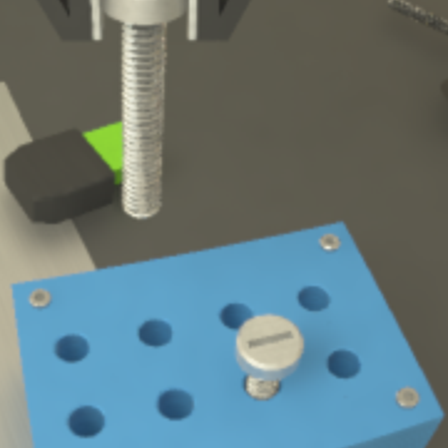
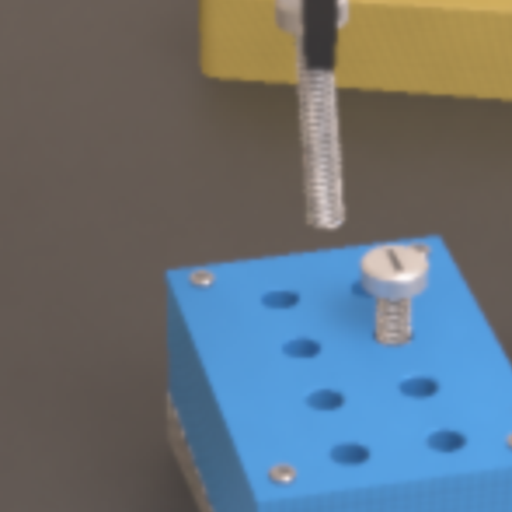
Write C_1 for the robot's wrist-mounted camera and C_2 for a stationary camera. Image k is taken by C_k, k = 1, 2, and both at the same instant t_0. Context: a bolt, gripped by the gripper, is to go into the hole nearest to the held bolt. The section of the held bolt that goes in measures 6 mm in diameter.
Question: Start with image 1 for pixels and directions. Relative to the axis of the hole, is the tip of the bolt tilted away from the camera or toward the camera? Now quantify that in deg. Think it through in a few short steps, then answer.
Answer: Tip at (141,205)
30 mm back along its center line: (143,41)
If it were straight, that would be at (135,48)
The difference has a component of 7.6 px away from the camera
At about 4.19 px/mm, that's 7.6 / 4.19 = 1.8 mm
Its back end leans asin(1.8 / 30) = 3° that way, so its tip points toward the camera
Final answer: 3° toward
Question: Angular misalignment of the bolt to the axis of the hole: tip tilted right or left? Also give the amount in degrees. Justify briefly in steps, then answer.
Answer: Tip at (141,205)
30 mm back along its center line: (143,41)
If it were straight, that would be at (135,48)
The difference has a component of 8.5 px right
At about 7.49 px/mm, that's 8.5 / 7.49 = 1.1 mm
Its back end leans asin(1.1 / 30) = 2° that way, so its tip points left
Final answer: 2° left
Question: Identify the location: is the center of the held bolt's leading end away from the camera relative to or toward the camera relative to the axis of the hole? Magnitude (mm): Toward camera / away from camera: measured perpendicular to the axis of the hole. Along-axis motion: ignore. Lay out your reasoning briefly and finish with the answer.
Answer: Image 1: tip at (141,205), hole at (155,331)
Image 2: tip at (325,220), hole at (324,398)
Let g be the gap along the axis, d the offset away from image 1's camera, and s the offset to the right in image 1
s ≈ -1.6 mm
In image 1 it looks 19.9 mm out along the axis: 0.56 g + 0.83 d + 0.01 s = 19.9
In image 2 it looks 28.6 mm out along the axis: 0.83 g - 0.03 d + 0.55 s = 28.6
Solving: g = 35.5 mm, d = 0.0 mm
Final answer: 0.0 mm
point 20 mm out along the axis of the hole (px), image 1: (153,267)
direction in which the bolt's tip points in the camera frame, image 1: [-0.03, 0.82, 0.57]
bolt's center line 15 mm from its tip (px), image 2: (320,137)
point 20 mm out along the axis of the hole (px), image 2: (325,296)
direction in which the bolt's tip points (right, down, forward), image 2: [0.09, 0.87, 0.49]
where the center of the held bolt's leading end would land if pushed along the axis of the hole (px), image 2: (324,403)
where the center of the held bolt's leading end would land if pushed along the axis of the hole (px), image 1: (147,331)
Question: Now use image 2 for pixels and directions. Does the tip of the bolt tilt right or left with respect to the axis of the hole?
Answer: right
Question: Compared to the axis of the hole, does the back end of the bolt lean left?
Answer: yes
